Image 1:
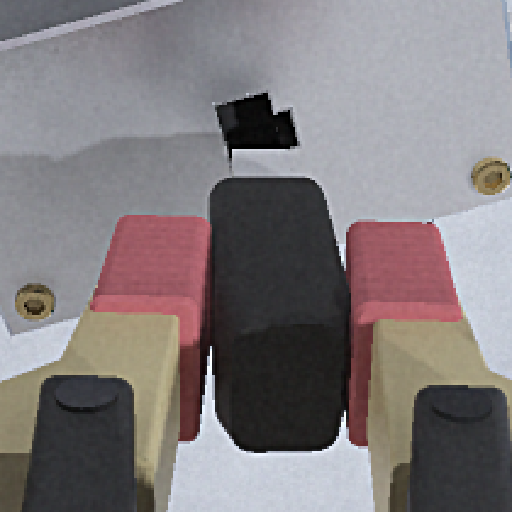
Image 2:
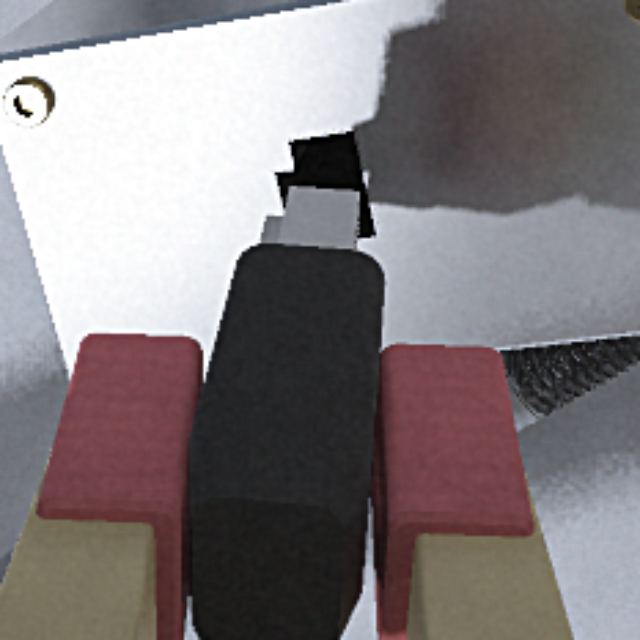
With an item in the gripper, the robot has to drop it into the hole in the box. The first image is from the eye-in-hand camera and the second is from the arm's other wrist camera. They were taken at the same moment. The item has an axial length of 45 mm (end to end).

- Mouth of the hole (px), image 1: (252, 139)
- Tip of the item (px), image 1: (257, 193)
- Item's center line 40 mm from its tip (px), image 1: (282, 362)
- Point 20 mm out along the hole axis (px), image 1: (273, 216)
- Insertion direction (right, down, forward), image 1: [-0.15, -0.57, 0.81]
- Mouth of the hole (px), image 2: (332, 188)
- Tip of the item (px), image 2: (322, 240)
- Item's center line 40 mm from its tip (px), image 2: (274, 529)
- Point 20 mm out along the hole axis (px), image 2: (301, 268)
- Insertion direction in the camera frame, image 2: [0.18, -0.30, 0.94]
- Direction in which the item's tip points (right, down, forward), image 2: [0.11, -0.41, 0.90]
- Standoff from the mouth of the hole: 13.8 mm
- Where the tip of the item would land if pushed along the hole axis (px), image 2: (342, 187)
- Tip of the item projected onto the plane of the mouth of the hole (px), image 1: (244, 141)
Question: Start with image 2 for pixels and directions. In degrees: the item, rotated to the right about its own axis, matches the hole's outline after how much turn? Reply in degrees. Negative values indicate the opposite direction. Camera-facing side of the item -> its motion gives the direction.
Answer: -15.1
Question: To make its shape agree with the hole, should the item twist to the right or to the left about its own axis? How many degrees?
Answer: Left, 15.1°
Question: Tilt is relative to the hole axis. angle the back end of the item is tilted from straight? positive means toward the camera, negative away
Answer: -4.9°
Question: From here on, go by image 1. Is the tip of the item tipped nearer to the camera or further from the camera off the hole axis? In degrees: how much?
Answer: Further, 7.1°
